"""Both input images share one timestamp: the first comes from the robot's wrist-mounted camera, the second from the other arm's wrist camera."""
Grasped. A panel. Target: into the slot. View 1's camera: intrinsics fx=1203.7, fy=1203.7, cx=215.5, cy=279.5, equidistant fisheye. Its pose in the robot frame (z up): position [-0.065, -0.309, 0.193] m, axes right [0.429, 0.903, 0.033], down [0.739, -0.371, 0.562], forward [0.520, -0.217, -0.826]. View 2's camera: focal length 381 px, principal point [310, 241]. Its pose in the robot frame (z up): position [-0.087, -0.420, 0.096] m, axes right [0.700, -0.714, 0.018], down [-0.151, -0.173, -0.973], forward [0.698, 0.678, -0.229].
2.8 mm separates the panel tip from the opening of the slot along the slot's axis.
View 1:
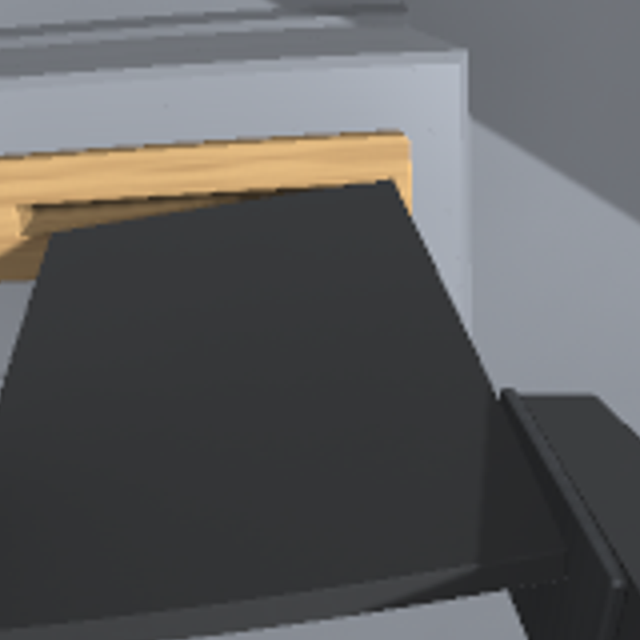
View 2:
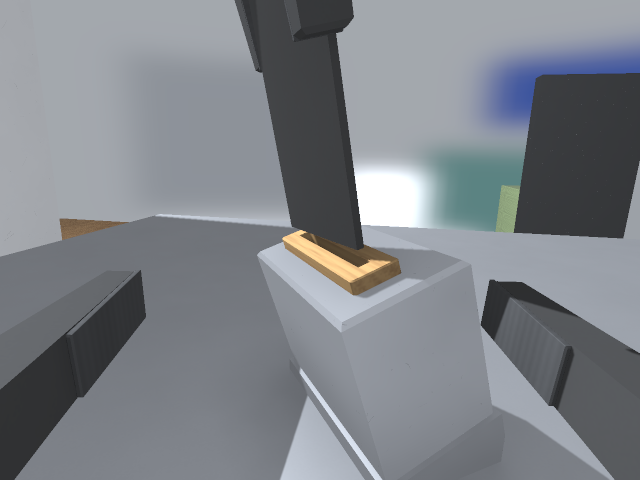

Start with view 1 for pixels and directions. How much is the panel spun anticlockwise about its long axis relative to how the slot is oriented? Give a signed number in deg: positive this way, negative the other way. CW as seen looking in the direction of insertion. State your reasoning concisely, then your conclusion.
Across its tip, its midline runs from [53, 241] to [393, 187]
Matched to the slot, that would run from [50, 225] to [394, 204]
So it's rolled about 6° anticlockwise
Answer: +6
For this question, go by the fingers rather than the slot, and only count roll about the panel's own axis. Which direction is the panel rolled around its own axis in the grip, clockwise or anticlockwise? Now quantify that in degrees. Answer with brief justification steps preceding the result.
Across its tip, its midline runs from [53, 241] to [393, 187]
Square in the fingers, that would run from [49, 209] to [394, 220]
So it's rolled about 11° anticlockwise
Answer: Anticlockwise, 11 degrees
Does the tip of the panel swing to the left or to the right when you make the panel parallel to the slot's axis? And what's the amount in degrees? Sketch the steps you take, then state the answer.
Tip at [222, 214]
50 mm back along its center line: [233, 416]
If it were straight, that would be at [234, 350]
The difference has a component of 0.5 px to the left
At about 12.25 px/mm, that's 0.5 / 12.25 = 0.0 mm
Its back end leans asin(0.0 / 50) = 0° that way
Answer: 0 degrees
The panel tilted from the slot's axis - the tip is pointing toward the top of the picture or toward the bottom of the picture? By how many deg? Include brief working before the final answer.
Tip at [222, 214]
50 mm back along its center line: [233, 416]
If it were straight, that would be at [234, 350]
The difference has a component of 67.4 px toward the bottom of the picture
At about 11.45 px/mm, that's 67.4 / 11.45 = 5.9 mm
Its back end leans asin(5.9 / 50) = 7° that way, so its tip points toward the top of the picture
Answer: Up, 7 degrees
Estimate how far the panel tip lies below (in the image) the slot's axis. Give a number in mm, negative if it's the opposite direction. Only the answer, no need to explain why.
-0.1
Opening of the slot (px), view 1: [191, 210]
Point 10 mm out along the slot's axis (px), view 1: [190, 229]
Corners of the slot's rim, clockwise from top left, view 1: [15, 206], [365, 184], [366, 215], [19, 237]
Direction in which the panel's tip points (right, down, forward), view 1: [-0.01, -0.38, 0.92]
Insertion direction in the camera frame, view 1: [-0.01, -0.27, 0.96]
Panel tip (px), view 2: [323, 236]
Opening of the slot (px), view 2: [329, 246]
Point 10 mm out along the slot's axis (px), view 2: [321, 218]
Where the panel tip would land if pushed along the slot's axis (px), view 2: [325, 243]
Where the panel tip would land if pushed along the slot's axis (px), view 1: [222, 209]
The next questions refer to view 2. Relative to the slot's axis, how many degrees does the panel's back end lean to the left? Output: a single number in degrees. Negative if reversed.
-6
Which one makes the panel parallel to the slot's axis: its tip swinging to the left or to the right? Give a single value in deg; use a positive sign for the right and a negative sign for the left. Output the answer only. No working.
+6
